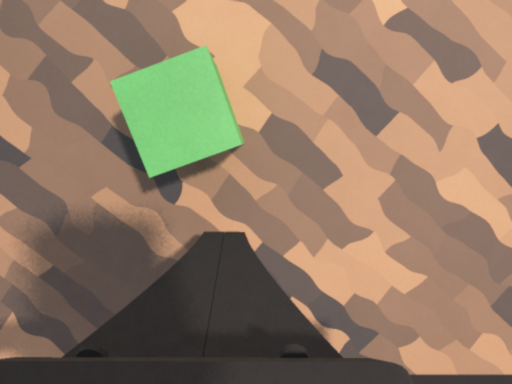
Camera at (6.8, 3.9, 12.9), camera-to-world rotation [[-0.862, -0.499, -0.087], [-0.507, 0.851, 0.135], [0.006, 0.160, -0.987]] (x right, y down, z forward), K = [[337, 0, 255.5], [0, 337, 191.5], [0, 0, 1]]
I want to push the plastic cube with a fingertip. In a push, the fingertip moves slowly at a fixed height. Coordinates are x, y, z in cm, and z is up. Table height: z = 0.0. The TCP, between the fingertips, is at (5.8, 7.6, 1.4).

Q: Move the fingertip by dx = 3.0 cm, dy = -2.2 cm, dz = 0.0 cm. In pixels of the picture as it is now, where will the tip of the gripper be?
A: (179, 147)

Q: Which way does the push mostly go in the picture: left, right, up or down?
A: up

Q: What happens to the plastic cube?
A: It slides, and turns clockwise by about 20° (seen from above).

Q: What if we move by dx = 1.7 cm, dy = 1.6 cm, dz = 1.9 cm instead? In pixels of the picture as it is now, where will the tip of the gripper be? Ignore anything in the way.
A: (143, 277)

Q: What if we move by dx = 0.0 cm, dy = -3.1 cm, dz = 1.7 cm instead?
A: (271, 173)
